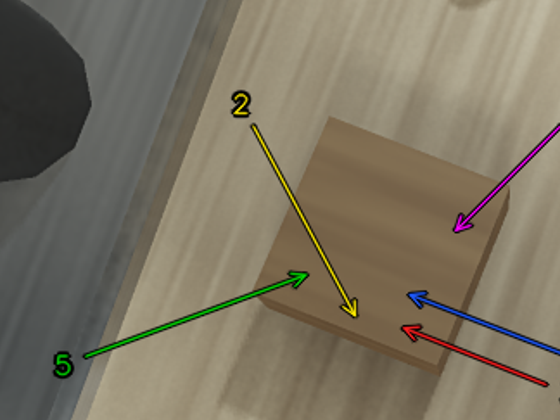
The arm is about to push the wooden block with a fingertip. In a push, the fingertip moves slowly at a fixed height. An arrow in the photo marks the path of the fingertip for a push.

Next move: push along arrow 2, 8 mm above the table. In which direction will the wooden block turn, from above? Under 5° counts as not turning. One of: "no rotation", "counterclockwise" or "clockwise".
counterclockwise
